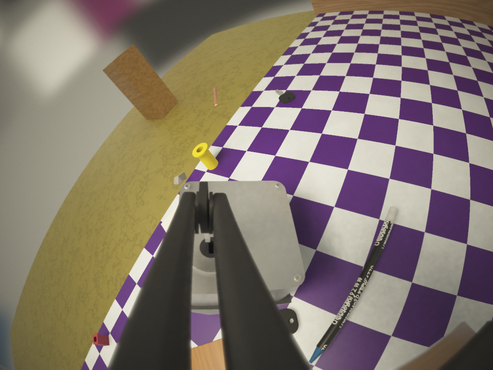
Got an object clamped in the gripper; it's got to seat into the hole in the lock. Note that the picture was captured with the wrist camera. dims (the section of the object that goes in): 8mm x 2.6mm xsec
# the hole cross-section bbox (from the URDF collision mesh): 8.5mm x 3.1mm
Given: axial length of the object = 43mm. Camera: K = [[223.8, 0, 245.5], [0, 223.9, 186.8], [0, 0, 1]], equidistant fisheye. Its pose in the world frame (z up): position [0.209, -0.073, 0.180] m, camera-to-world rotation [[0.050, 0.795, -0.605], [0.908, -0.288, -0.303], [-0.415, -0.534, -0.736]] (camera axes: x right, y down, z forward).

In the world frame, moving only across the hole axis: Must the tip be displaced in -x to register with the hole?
no

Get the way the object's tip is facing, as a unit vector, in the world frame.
[0.04, -0.50, -0.87]

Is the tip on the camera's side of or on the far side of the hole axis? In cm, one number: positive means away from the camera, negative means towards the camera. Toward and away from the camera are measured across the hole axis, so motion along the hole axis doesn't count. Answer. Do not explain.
0.4

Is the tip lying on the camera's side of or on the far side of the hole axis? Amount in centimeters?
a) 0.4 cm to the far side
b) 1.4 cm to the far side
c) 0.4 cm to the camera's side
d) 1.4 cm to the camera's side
a

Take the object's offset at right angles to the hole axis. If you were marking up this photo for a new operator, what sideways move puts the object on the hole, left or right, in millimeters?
Right, 1 mm

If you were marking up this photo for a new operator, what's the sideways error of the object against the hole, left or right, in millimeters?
Left, 1 mm

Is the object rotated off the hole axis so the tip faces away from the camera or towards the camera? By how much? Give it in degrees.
1° towards

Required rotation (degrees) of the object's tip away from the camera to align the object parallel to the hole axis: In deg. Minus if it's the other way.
1

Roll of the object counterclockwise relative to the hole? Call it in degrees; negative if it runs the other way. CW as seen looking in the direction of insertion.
0

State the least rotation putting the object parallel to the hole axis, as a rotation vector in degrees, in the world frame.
[-1, 1, 0]

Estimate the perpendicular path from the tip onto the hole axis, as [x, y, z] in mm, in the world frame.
[3.9, 1.6, -0.8]

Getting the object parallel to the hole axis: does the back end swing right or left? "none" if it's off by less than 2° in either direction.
none

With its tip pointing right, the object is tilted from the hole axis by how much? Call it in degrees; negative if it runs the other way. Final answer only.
1

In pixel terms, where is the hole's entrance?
[211, 247]

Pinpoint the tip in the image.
[207, 238]

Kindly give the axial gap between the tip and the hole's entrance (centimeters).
0.4

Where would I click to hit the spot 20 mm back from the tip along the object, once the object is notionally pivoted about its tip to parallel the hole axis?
[206, 221]

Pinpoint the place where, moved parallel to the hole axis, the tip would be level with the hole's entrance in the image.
[208, 241]
